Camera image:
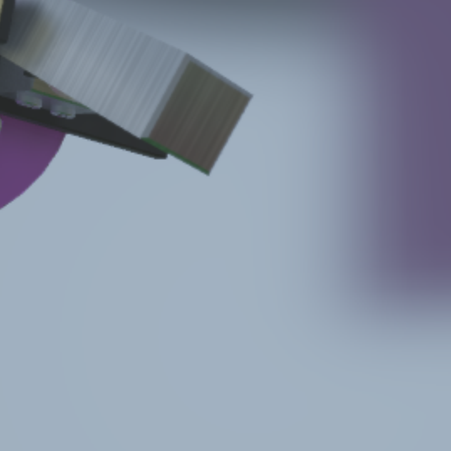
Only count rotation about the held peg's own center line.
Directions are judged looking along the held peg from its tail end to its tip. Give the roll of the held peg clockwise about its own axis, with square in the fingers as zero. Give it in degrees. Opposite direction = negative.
-10.6
